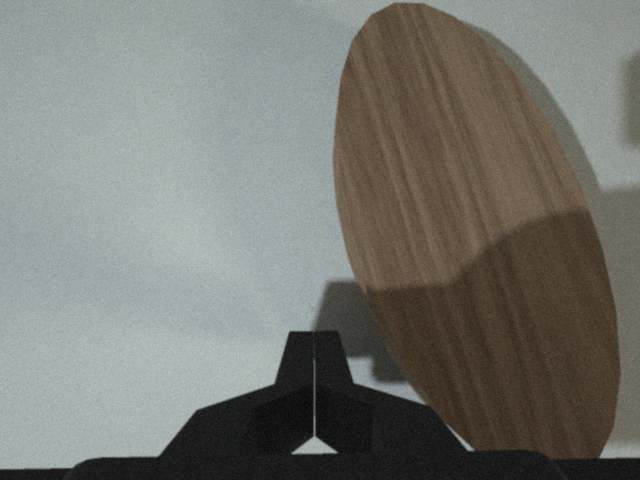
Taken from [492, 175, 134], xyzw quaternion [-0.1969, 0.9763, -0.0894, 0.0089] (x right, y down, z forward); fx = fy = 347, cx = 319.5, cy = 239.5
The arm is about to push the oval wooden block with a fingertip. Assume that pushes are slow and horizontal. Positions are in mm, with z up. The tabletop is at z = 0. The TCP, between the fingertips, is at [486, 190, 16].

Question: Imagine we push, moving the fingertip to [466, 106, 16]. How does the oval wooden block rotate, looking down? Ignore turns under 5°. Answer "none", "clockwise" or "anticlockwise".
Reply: clockwise
